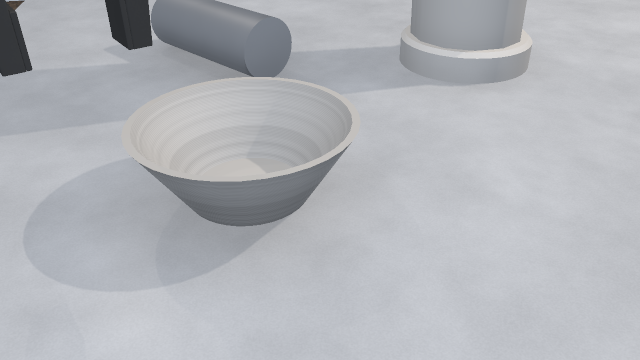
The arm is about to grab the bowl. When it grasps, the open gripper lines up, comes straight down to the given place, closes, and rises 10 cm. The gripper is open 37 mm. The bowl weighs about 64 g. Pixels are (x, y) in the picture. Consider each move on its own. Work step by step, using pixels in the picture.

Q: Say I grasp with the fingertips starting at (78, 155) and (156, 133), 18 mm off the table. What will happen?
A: Way in: a finger hits the bowl at (155, 99).
Answer: A finger hits the bowl on the way in.

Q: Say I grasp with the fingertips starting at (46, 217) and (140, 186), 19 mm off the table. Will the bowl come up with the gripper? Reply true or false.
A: Way in: a finger hits the bowl at (128, 139).
Answer: false
